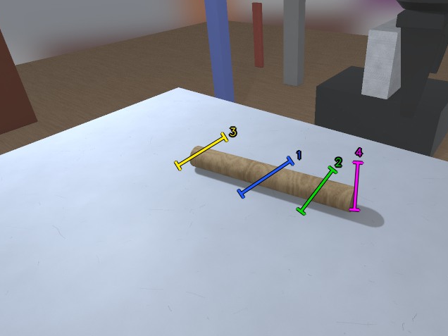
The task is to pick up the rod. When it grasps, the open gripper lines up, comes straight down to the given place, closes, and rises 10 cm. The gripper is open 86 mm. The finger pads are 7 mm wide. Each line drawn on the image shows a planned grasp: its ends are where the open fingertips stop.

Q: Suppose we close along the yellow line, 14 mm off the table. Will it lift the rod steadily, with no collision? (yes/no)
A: no
